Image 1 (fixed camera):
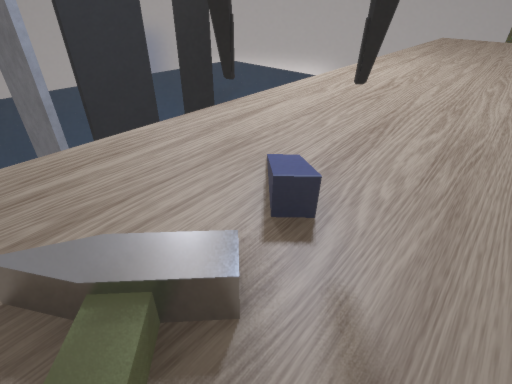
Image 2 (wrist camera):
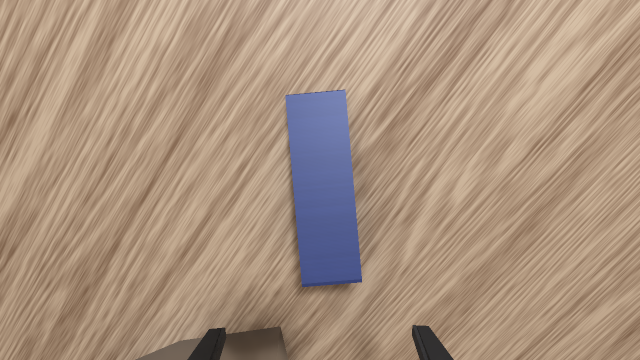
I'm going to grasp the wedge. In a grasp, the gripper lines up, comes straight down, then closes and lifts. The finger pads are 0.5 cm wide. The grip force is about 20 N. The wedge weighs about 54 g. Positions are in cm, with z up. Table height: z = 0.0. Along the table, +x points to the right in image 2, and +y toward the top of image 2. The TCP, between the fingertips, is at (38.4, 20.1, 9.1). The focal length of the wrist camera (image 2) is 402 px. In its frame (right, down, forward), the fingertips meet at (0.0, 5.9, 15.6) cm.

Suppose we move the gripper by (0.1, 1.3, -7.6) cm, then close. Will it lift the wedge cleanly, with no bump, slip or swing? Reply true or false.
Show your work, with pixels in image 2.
Open fingertips: (255, 221) and (384, 219)
Their height above the table: 1.5 cm
Way in: clear.
The fingers overlap it by 1.2 cm from their tips.
Width at the pads: 3.2 cm
Once gripped, the pads press on it head-on.
Weight: about 54 g
Center of mass: (325, 207), 0.6 cm horizontally from the middle of where it's gripped
The pads can hold that.
Answer: true

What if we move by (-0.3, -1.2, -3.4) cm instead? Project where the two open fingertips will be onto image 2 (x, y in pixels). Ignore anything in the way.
(236, 305) and (387, 303)

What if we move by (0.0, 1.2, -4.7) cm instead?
(244, 247) and (391, 245)

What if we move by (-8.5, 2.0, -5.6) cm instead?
(77, 224) and (221, 222)

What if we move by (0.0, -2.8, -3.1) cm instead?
(243, 338) and (393, 336)

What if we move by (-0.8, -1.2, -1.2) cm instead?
(216, 337) and (385, 335)

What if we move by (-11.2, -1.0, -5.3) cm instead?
(32, 280) and (172, 278)

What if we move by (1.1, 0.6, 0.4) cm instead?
(252, 325) and (445, 322)
